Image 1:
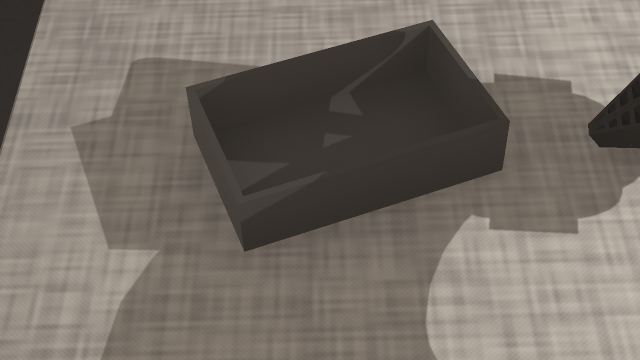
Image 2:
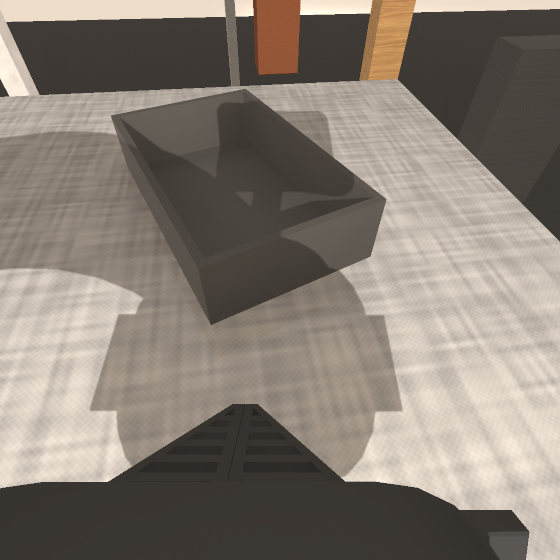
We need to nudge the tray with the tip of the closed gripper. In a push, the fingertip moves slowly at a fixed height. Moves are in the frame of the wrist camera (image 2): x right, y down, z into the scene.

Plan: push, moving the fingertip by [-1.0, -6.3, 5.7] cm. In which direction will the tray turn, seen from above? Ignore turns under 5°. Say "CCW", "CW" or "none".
none
